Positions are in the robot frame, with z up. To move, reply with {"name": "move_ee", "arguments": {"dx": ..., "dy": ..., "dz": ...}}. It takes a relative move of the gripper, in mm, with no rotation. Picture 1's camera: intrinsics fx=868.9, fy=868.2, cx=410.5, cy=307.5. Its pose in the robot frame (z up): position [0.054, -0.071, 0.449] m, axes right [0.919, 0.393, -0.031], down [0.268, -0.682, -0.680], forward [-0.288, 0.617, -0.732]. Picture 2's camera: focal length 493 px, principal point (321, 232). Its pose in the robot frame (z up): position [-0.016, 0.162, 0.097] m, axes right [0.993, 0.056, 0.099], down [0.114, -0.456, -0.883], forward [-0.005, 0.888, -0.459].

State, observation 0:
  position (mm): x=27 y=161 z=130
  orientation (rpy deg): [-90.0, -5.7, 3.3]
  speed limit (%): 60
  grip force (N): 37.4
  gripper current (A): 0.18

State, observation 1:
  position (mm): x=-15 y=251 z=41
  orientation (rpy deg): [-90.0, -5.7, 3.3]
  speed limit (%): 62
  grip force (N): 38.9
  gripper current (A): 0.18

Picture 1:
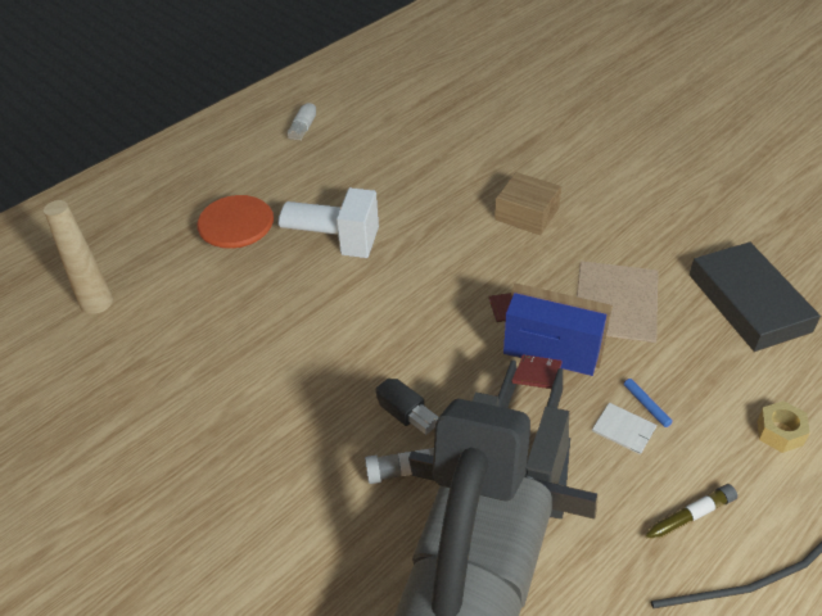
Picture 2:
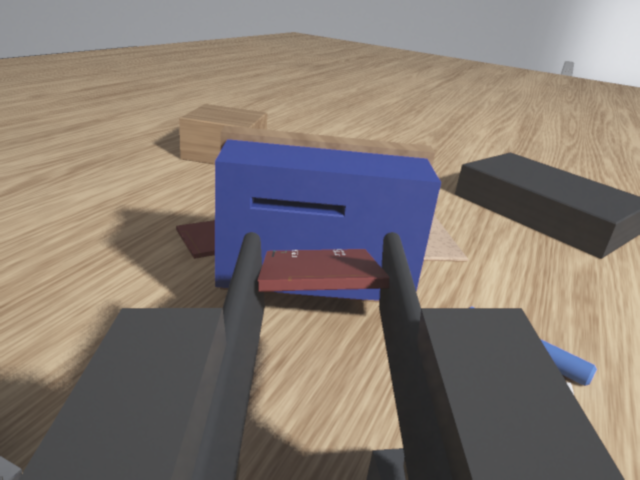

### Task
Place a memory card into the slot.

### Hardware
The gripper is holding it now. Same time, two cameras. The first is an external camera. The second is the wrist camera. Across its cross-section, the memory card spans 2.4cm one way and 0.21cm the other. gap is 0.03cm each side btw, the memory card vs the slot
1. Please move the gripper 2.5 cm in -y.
{"name": "move_ee", "arguments": {"dx": 0, "dy": -25, "dz": 0}}

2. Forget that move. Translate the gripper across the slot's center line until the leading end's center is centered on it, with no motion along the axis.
{"name": "move_ee", "arguments": {"dx": -6, "dy": 0, "dz": 5}}
